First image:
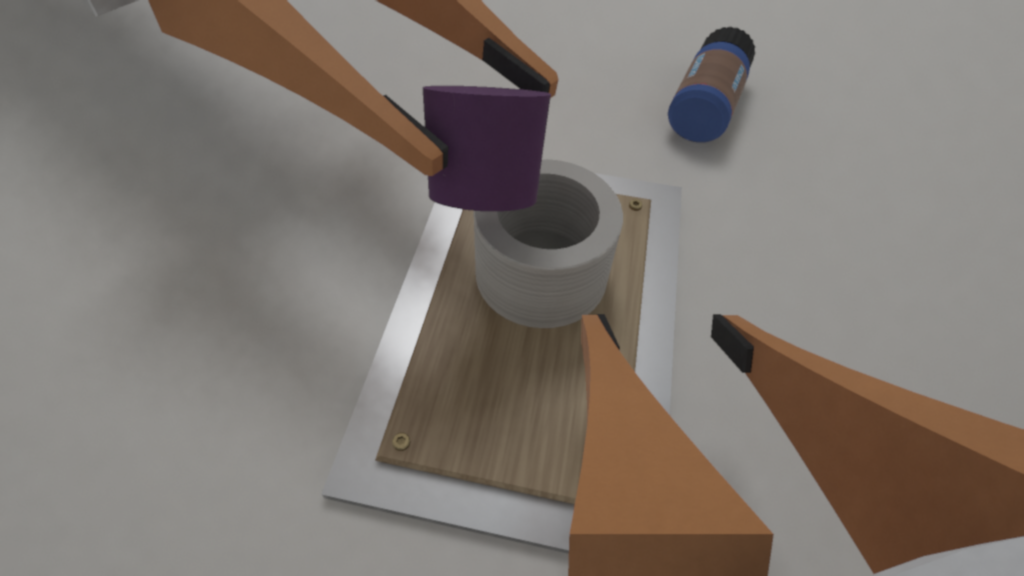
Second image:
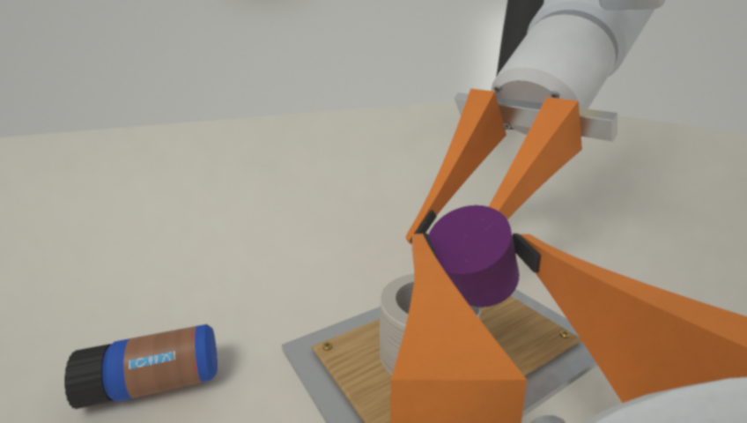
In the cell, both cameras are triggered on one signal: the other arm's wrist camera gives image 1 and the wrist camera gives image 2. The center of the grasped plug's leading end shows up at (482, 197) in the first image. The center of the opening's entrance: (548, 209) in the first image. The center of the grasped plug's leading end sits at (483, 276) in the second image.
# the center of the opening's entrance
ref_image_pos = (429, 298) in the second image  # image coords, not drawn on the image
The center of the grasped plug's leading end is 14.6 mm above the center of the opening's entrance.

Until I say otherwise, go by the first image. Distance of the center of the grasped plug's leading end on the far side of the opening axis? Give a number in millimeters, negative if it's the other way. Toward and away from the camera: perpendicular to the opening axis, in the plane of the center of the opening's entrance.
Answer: -10.8
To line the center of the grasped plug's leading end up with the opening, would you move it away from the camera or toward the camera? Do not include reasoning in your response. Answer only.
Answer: away
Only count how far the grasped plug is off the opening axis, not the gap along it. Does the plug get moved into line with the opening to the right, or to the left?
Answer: right
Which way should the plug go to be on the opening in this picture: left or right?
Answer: right
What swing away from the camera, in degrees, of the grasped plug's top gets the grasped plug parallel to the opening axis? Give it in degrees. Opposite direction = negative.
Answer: -33
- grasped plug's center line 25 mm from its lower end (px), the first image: (486, 93)
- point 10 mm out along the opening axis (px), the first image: (551, 183)
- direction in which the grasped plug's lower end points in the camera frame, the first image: [-0.05, 0.93, 0.36]
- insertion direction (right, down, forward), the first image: [-0.03, 0.59, 0.81]
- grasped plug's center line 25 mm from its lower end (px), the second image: (467, 238)
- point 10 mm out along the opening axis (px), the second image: (431, 278)
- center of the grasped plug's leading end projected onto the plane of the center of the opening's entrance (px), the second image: (479, 307)
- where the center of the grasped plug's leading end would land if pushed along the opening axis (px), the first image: (483, 235)
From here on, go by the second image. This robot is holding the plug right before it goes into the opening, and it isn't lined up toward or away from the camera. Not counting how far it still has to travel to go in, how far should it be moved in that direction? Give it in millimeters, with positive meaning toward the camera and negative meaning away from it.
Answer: -1.0 mm
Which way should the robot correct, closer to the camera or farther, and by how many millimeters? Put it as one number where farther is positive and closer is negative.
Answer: +1.0 mm
